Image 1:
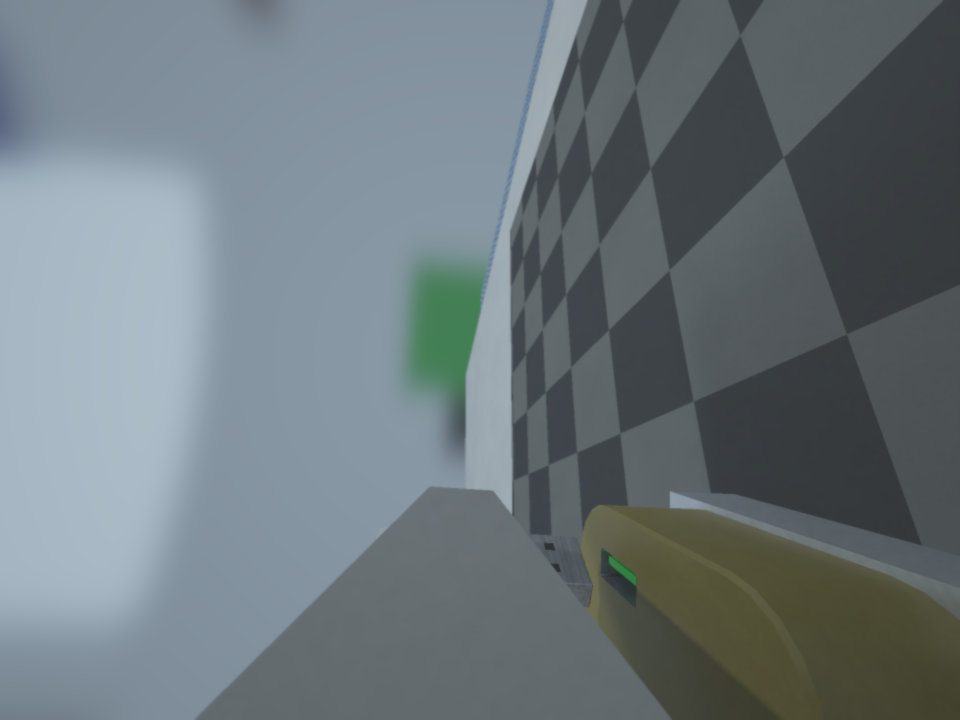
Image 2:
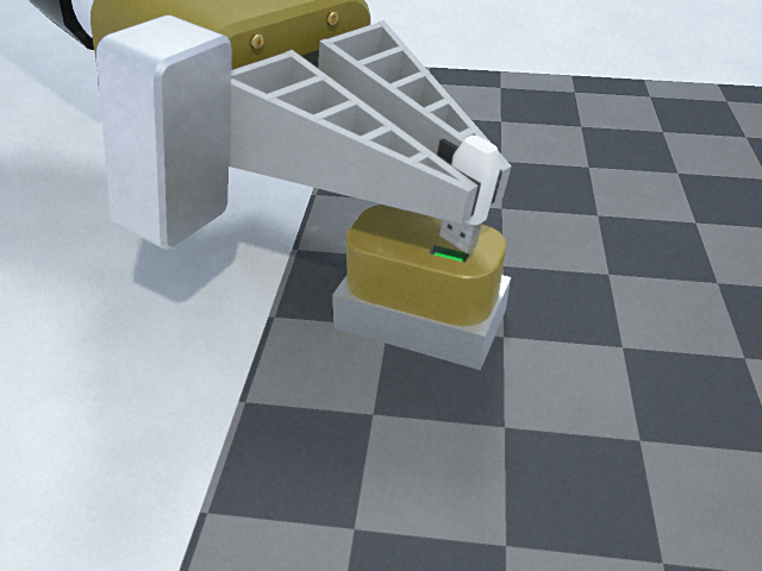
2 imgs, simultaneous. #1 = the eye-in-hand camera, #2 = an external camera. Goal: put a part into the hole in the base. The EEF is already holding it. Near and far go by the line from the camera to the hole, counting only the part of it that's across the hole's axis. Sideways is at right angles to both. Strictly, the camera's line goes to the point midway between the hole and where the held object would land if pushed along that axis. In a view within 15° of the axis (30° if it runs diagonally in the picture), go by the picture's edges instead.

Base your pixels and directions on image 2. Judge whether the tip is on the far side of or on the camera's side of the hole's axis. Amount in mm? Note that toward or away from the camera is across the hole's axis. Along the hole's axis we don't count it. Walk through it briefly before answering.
Image 2: tip at (457, 242), hole at (449, 253)
Image 1: tip at (582, 569), hole at (617, 575)
Let g be the gap along the axis, d the offset away from image 2's camera, and s the offset to the right in image 2
s ≈ 2.2 mm
In image 2 it looks 3.9 mm out along the axis: 0.8 g + 0.6 d = 3.9
In image 1 it looks -0.7 mm across the axis (down is positive): 0.99 d - 0.1 s = -0.7
Solving: g = 5.2 mm, d = -0.5 mm
Answer: 0.5 mm to the camera's side

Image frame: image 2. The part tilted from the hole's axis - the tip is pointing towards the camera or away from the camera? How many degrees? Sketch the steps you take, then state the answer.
Tip at (457, 242)
30 mm back along its center line: (476, 164)
If it were straight, that would be at (464, 161)
The difference has a component of 1.6 px towards the camera
At about 1.69 px/mm, that's 1.6 / 1.69 = 0.9 mm
Its back end leans asin(0.9 / 30) = 2° that way, so its tip points away from the camera
Answer: 2° away

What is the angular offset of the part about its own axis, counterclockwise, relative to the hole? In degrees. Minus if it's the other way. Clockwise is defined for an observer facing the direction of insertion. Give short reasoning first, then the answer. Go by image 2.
Across its tip, its midline runs from (443, 233) to (471, 251)
Matched to the hole, that would run from (439, 236) to (474, 248)
So it's rolled about 21° clockwise
Answer: -21

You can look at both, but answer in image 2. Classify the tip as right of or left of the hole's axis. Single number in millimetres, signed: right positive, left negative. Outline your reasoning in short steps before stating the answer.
Tip at (457, 242), hole at (449, 253)
Gap along the axis ≈ 5.2 mm
Pushed straight in, it lands at (456, 255)
Its miss has a component of 6.7 px right
Scale that way ≈ 3.05 px/mm
Offset = 6.7 / 3.05 = 2.2 mm
Answer: 2.2
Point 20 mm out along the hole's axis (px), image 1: (503, 573)
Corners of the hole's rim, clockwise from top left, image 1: (601, 547), (636, 574), (636, 609), (600, 576)
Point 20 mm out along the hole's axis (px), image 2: (453, 202)
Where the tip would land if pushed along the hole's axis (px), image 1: (611, 570)
